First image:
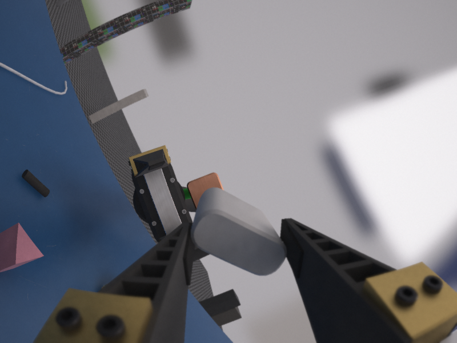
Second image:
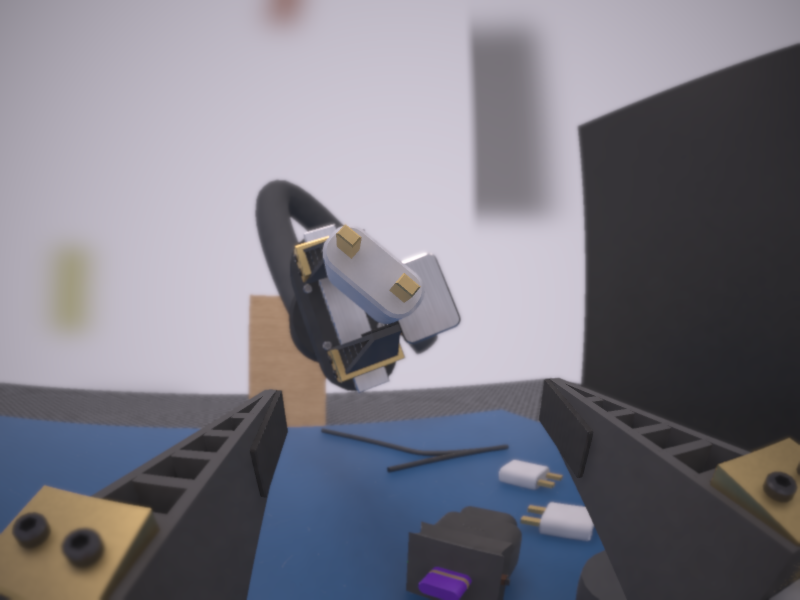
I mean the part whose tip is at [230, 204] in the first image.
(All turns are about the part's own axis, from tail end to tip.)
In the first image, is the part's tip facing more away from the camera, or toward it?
Away

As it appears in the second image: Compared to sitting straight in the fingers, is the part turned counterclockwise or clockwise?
Counterclockwise
